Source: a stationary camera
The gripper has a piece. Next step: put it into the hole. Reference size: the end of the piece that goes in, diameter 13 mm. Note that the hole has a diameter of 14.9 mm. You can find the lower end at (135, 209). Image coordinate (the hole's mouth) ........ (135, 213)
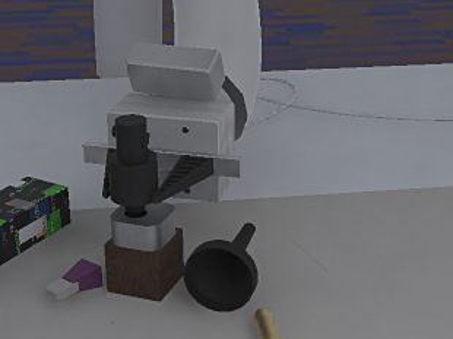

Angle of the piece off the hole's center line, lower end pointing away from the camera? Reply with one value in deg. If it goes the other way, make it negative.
0
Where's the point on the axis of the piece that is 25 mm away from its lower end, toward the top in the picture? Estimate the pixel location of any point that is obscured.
(133, 173)
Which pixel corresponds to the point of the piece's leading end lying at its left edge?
(125, 209)
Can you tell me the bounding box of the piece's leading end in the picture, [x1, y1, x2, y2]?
[125, 205, 144, 213]
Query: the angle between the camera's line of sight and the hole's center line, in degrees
65
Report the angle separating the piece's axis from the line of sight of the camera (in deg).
65
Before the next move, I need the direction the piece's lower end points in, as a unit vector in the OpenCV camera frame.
[0.01, 0.89, 0.45]
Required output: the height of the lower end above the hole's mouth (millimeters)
1.6
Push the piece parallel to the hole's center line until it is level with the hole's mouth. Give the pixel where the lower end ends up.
(135, 211)
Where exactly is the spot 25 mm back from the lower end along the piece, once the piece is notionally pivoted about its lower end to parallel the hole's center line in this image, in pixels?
(133, 173)
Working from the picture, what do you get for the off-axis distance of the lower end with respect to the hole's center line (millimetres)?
2.4
